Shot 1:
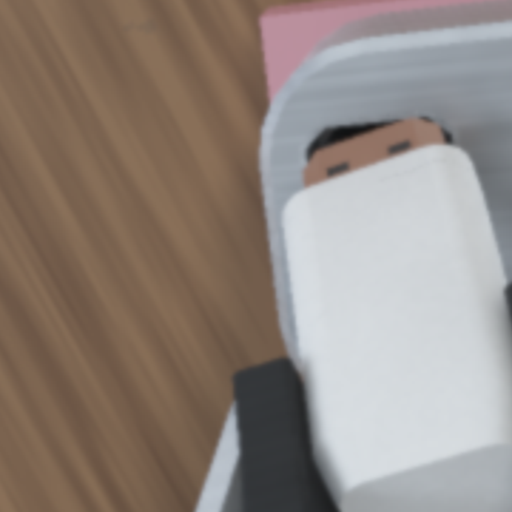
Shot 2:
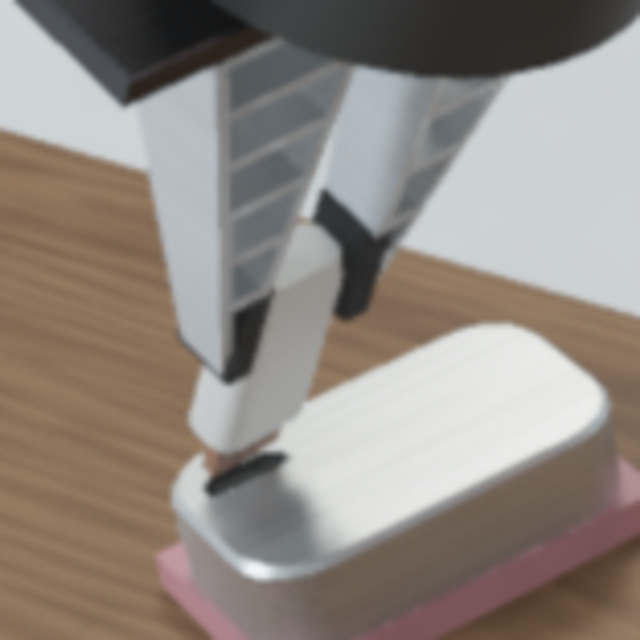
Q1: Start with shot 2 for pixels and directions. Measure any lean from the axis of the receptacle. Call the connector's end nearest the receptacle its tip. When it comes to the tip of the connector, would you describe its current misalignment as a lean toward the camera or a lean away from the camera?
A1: Away
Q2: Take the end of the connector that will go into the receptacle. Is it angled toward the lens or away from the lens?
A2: Away from the lens
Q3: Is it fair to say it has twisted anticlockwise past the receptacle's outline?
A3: Yes
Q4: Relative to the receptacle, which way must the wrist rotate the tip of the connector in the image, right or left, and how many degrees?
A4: Right, 18 degrees
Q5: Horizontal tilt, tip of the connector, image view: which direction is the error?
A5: Left
